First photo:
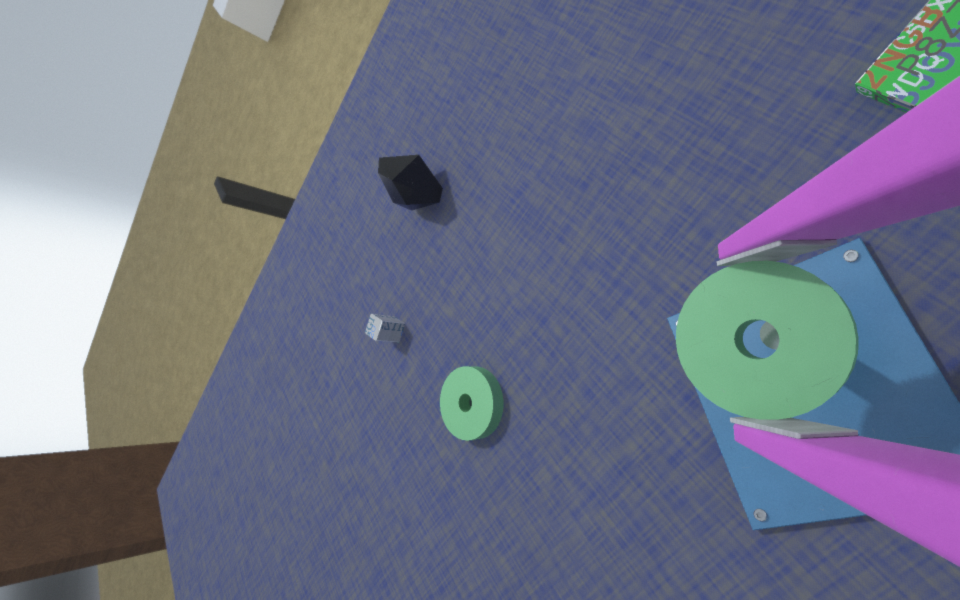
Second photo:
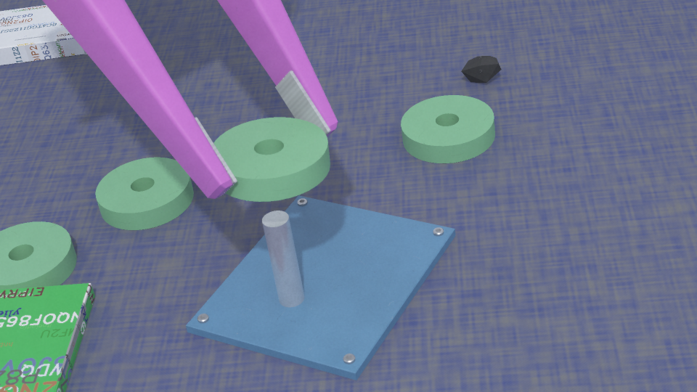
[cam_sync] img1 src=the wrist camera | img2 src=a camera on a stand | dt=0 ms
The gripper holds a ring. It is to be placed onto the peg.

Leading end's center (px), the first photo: (763, 339)
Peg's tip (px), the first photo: (777, 333)
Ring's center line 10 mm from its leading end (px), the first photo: (756, 339)
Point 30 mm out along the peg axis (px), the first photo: (757, 326)
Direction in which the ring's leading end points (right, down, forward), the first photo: [0.66, 0.05, 0.75]
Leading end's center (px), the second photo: (272, 169)
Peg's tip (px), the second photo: (275, 218)
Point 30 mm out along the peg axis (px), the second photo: (262, 157)
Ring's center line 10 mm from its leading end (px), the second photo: (269, 147)
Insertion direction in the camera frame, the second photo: [0.13, 0.80, 0.58]
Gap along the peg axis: 22.4 mm
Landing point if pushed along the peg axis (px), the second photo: (281, 214)
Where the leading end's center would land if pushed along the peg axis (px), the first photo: (778, 343)
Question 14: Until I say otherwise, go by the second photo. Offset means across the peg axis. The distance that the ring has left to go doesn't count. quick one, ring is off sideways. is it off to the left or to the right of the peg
to the right
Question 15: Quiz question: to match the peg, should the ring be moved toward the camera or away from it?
Toward it
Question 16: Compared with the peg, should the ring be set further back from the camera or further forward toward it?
Further forward
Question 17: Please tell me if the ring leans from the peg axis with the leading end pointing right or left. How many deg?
Left, 3°
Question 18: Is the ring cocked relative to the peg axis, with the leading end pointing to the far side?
No
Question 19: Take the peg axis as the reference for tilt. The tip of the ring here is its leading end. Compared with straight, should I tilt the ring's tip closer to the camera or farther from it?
Farther from the camera.
